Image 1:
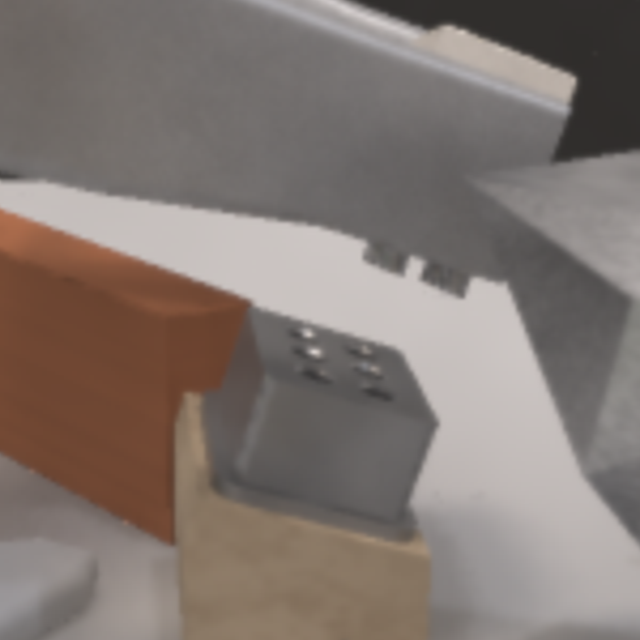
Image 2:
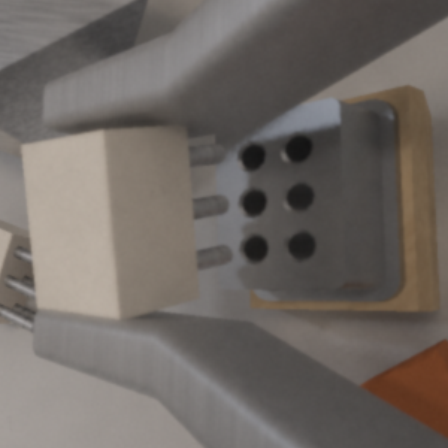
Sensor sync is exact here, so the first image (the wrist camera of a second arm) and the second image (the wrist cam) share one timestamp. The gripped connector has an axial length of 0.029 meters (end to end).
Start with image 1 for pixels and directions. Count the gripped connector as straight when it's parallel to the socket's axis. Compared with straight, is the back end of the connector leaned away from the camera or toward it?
Away from the camera
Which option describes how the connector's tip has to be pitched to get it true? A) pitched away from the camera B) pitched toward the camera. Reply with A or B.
A
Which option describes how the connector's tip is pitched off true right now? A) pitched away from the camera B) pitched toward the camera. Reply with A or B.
B
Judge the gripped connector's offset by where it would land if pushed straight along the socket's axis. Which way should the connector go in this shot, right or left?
It should go left.
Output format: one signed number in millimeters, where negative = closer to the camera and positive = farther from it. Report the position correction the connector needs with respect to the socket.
-2.6
